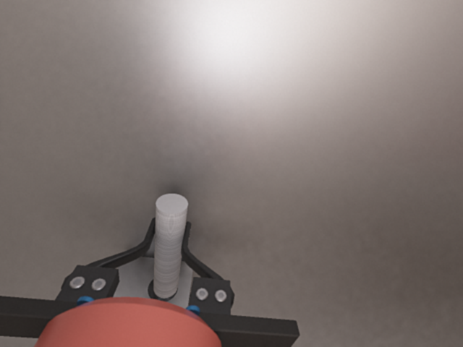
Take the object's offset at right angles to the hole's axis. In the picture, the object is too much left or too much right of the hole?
Too much right
